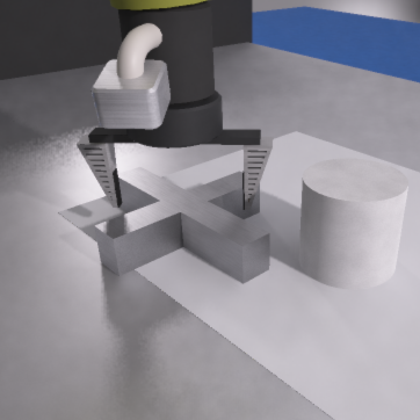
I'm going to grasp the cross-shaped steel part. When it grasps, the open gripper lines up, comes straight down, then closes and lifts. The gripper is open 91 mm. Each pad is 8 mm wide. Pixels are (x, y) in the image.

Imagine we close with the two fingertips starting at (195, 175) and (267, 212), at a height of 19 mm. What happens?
It swings in the fingers, since they grip too far from its center of mass.
